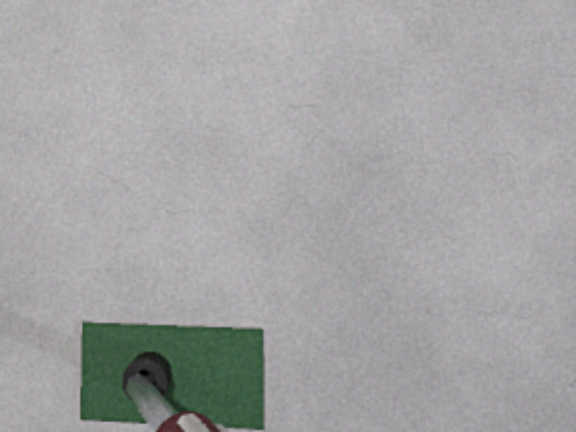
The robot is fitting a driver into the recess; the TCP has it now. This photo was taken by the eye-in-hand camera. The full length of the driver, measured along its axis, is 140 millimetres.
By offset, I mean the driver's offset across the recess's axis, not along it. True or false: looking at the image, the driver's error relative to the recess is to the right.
False
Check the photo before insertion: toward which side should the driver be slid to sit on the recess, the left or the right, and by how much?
The right, 2.4 mm
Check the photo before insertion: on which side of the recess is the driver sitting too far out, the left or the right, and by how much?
The left, 2.4 mm
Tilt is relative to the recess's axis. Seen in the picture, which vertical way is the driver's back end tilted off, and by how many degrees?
Up, 3°
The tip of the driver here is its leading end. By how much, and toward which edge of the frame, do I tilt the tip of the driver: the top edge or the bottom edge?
3° toward the top edge
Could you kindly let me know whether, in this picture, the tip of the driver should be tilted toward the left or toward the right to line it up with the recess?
The tip should be tilted toward the right.
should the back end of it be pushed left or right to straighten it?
left
